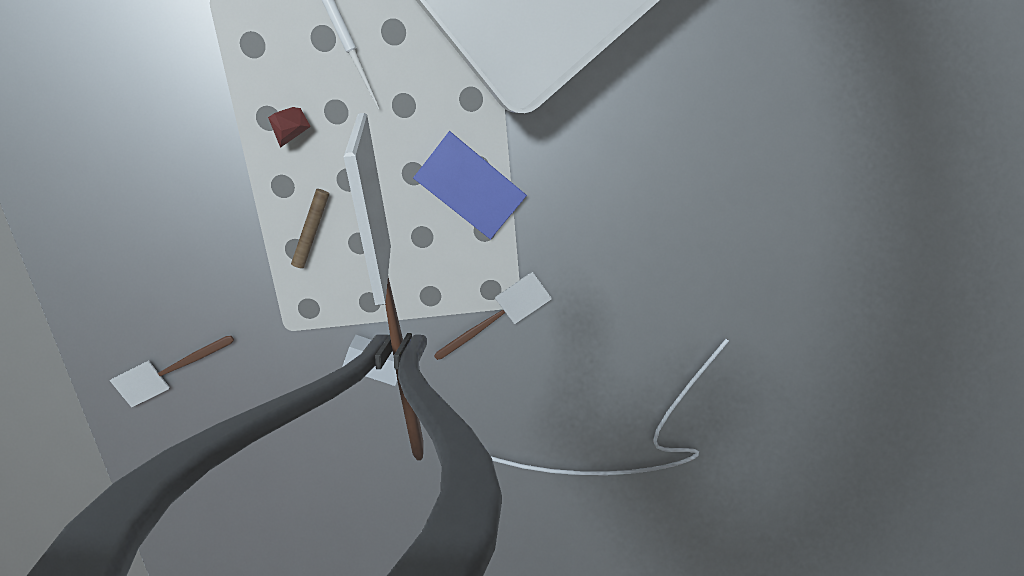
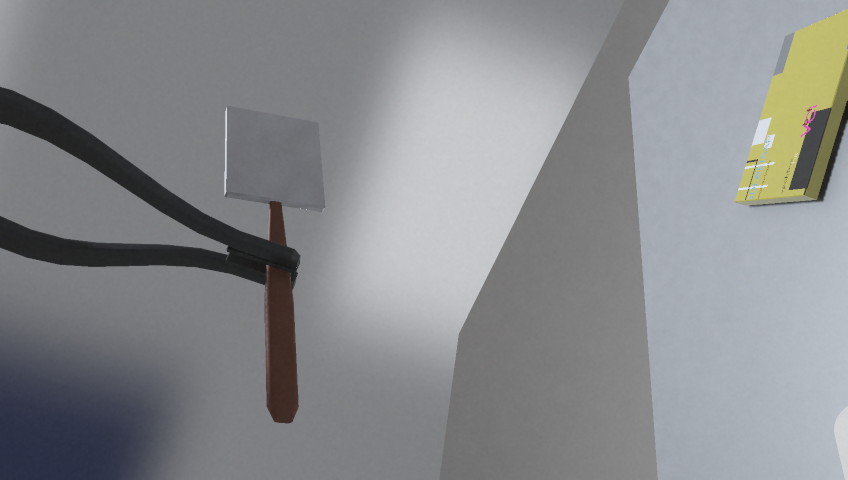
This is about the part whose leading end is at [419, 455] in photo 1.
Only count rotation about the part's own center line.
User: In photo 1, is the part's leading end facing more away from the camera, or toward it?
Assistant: Away
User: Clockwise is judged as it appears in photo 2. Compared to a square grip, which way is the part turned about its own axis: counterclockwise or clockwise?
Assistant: Clockwise
